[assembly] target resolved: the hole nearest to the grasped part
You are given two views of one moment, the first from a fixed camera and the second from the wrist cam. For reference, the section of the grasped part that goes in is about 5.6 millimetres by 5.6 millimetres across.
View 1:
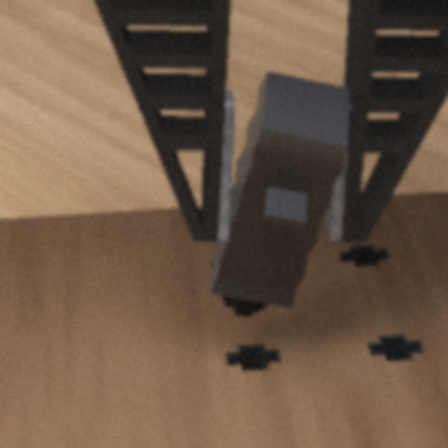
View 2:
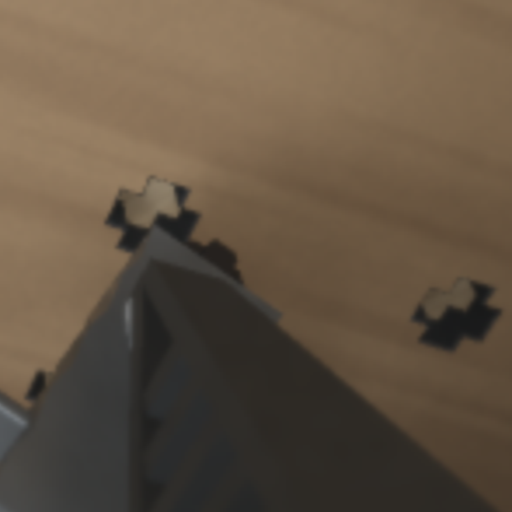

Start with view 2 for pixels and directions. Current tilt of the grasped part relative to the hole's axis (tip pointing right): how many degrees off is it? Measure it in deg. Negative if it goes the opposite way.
25

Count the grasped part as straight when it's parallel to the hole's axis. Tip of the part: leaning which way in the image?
Right

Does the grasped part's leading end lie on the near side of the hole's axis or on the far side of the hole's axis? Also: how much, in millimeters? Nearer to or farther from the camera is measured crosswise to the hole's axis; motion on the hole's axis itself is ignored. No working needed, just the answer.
1.4 mm to the far side

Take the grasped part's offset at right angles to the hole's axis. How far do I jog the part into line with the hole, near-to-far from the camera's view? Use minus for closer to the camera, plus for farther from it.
-1.4 mm

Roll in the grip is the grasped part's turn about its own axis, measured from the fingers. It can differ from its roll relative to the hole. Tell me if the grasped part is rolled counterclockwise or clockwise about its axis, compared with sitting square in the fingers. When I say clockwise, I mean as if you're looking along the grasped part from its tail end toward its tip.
clockwise

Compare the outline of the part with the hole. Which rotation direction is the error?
Clockwise

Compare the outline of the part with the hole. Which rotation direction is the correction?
Counterclockwise
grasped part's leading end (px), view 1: (242, 304)
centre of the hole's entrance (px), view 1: (253, 357)
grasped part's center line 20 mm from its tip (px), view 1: (280, 189)
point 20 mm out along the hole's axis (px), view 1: (248, 205)
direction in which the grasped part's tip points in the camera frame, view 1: [-0.22, 0.66, 0.72]
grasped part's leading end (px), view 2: (211, 262)
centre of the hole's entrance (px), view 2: (152, 219)
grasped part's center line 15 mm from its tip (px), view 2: (139, 391)
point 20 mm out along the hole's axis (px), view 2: (182, 383)
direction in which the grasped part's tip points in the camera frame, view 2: [0.41, -0.60, 0.69]
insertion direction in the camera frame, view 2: [-0.01, -0.59, 0.81]
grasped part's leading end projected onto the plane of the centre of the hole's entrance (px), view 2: (202, 224)
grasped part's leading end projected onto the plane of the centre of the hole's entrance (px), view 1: (243, 343)
